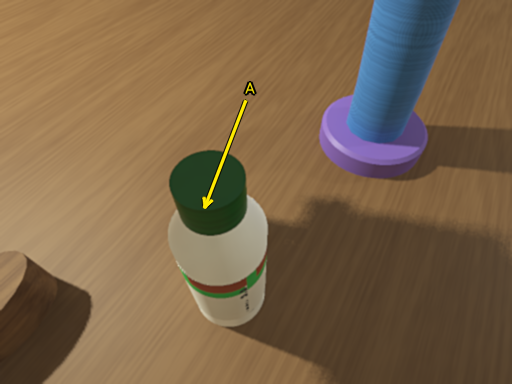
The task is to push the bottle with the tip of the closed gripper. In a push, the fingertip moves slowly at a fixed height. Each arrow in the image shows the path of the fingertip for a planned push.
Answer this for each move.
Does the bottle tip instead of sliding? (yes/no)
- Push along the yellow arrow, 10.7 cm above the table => yes
